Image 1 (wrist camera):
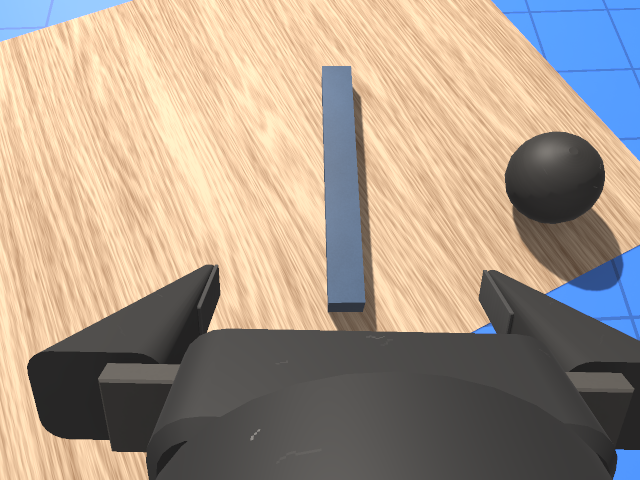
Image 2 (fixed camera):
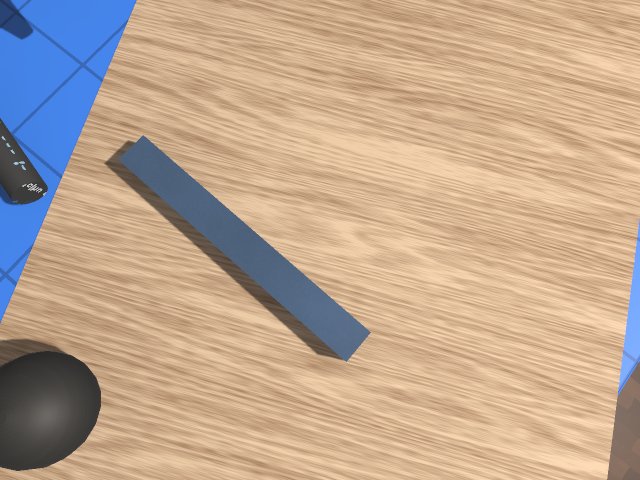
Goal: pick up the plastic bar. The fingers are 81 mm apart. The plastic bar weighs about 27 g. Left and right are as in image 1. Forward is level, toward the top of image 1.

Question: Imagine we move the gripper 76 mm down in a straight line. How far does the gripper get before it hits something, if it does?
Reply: About 66 mm
